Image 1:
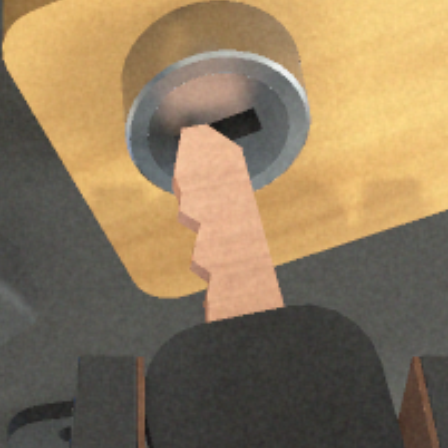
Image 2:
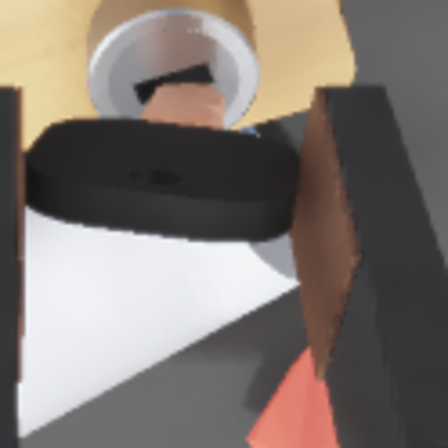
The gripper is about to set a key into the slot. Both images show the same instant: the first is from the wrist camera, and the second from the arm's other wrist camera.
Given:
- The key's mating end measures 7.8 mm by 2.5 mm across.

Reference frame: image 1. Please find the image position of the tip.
(192, 132)
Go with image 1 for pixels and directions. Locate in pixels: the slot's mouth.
(218, 132)
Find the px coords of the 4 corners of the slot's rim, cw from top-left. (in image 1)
(173, 136), (253, 107), (263, 129), (184, 157)
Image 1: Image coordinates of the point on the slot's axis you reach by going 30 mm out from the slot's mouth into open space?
(251, 367)
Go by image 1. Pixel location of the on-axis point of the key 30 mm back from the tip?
(270, 428)
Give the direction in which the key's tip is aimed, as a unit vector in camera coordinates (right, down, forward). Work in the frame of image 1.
[-0.23, -0.96, 0.18]
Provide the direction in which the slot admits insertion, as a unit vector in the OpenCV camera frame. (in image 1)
[-0.05, -0.82, 0.57]
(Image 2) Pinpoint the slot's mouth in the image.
(173, 83)
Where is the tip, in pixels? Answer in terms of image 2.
(197, 95)
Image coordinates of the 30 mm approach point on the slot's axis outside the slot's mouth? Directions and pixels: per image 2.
(187, 285)
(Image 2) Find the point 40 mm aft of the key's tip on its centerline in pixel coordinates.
(148, 207)
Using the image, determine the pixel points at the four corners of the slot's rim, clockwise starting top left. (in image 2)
(131, 84), (206, 61), (215, 82), (140, 104)
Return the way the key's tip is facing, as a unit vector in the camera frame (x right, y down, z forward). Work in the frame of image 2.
[0.23, -0.31, 0.92]
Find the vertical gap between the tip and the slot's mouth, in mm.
0.9 mm
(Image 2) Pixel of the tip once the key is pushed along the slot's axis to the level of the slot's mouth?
(197, 90)
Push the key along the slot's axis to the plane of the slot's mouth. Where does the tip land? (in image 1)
(191, 126)
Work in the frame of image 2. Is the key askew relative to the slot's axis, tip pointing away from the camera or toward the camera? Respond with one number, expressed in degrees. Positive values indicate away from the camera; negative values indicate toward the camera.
25.2
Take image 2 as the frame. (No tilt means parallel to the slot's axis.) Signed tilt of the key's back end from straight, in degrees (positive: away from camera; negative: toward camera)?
-25.2°
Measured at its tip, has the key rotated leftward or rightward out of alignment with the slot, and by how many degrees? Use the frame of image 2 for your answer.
Rightward, 6.9°
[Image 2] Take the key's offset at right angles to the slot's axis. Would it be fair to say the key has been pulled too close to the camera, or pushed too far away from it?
pushed
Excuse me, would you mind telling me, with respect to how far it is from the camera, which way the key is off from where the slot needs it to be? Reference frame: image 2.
Too far from the camera
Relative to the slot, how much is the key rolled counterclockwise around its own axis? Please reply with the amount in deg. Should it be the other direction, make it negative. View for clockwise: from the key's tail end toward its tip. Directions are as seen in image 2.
-23.1
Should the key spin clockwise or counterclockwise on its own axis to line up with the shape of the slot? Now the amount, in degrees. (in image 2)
counterclockwise, 23.1°
